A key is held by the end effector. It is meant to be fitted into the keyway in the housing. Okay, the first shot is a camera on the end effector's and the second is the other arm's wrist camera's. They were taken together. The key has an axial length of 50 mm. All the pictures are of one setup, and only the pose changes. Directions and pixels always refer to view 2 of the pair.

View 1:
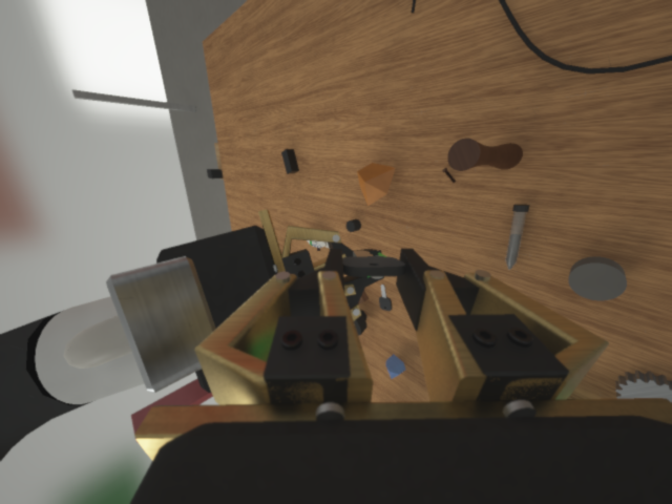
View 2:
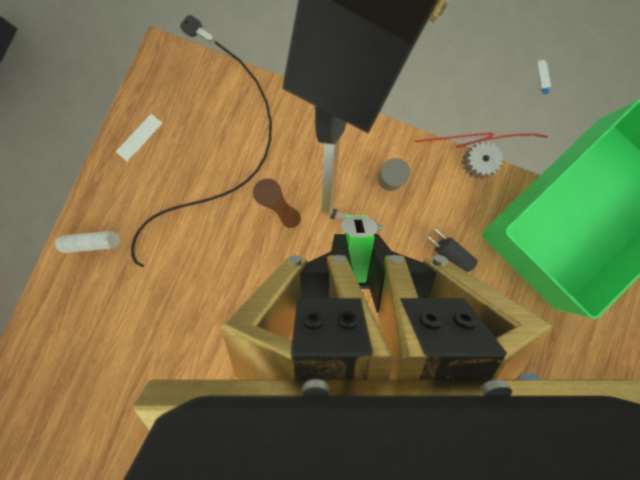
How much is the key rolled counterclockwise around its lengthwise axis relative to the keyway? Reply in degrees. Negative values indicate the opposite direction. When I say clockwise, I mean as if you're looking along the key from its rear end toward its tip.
-15

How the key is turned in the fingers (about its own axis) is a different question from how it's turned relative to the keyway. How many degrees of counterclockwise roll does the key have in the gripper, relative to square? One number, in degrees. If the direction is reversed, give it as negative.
0

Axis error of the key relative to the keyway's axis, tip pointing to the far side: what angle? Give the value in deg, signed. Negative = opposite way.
0

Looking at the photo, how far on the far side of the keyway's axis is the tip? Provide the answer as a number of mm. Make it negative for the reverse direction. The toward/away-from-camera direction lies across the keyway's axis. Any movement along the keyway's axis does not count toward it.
-10.6
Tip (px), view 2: (327, 213)
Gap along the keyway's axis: 11.8 mm

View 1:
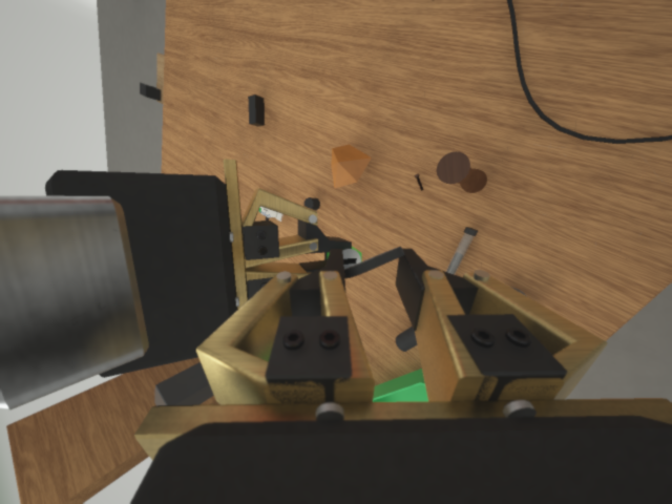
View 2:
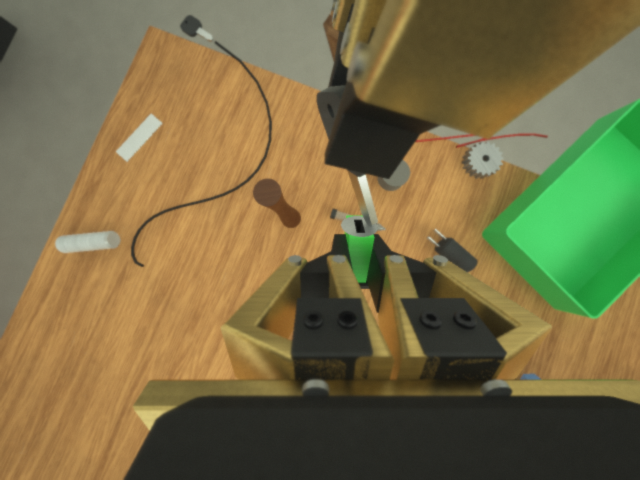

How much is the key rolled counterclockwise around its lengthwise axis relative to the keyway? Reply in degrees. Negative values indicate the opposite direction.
+19

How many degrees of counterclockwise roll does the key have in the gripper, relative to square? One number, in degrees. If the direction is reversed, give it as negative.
+23

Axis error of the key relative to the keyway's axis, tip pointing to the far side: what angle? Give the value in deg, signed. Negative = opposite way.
+6

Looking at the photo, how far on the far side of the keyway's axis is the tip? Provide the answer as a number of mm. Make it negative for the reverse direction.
+1.3
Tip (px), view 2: (371, 224)
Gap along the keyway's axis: 0.8 mm
